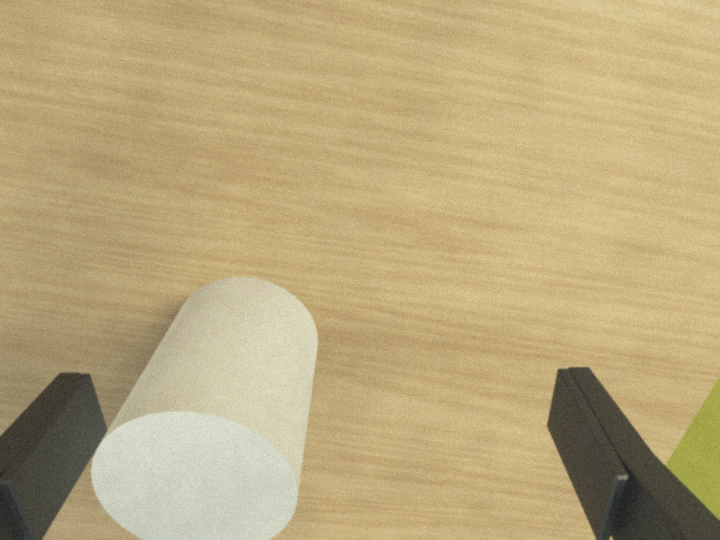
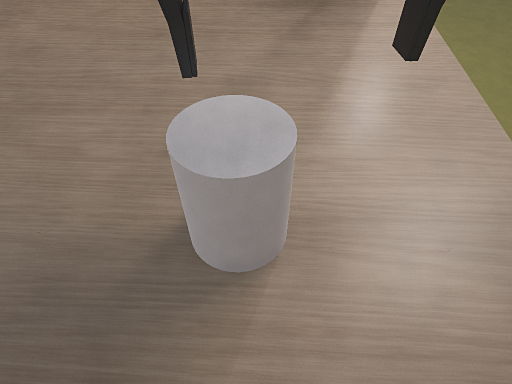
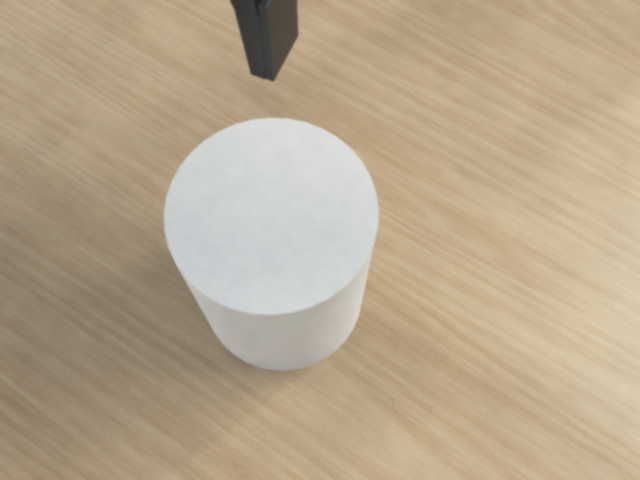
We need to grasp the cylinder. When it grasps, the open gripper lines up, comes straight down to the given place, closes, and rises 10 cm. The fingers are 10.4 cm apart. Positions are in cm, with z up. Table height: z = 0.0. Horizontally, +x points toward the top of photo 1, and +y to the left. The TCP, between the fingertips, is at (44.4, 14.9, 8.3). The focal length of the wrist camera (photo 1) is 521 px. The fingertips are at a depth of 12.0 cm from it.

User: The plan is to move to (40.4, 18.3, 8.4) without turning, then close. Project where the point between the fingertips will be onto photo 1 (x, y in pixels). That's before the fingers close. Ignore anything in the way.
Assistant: (198, 520)

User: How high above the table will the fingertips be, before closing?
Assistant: 8.4 cm

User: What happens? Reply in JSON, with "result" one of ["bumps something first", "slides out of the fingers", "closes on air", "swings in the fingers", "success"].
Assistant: {"result": "closes on air"}
